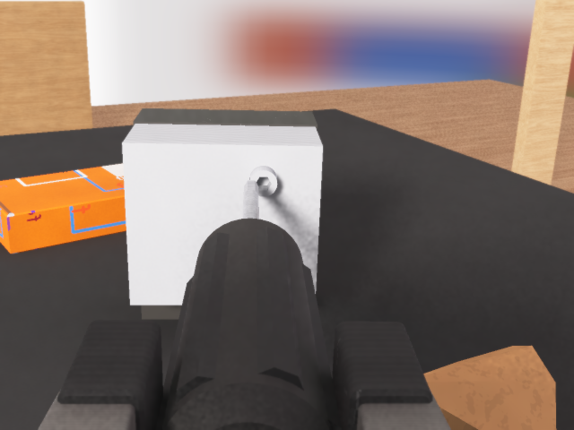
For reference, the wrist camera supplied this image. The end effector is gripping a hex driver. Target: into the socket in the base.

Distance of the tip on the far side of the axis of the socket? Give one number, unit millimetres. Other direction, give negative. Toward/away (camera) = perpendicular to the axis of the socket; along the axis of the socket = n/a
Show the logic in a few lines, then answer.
Tip at [251, 186], socket at [263, 183]
Gap along the axis ≈ 8.6 mm
Pushed straight in, it lands at [251, 176]
Its miss has a component of 7.2 px towards the camera
Scale that way ≈ 3.42 px/mm
Offset = 7.2 / 3.42 = 2.1 mm
=> -2.1
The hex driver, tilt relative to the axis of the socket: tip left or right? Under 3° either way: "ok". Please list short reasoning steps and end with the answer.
Tip at [251, 186]
50 mm back along its center line: [250, 253]
If it were straight, that would be at [251, 260]
The difference has a component of 1.4 px left
At about 4.96 px/mm, that's 1.4 / 4.96 = 0.3 mm
Its back end leans asin(0.3 / 50) = 0° that way
=> ok
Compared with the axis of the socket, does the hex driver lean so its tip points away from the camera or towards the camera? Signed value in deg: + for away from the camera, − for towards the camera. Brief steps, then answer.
Tip at [251, 186]
50 mm back along its center line: [250, 253]
If it were straight, that would be at [251, 260]
The difference has a component of 7.1 px towards the camera
At about 4.56 px/mm, that's 7.1 / 4.56 = 1.6 mm
Its back end leans asin(1.6 / 50) = 2° that way, so its tip points away from the camera
=> 2
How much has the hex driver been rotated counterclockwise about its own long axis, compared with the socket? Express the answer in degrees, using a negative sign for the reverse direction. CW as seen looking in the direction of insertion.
0
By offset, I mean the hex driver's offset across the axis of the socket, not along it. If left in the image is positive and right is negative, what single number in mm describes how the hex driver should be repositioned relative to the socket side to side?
-3.4 mm
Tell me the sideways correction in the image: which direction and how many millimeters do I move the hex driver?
Right, 3.4 mm
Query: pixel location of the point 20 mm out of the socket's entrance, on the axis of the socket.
[264, 207]
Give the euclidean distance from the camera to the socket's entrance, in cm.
20.0 cm
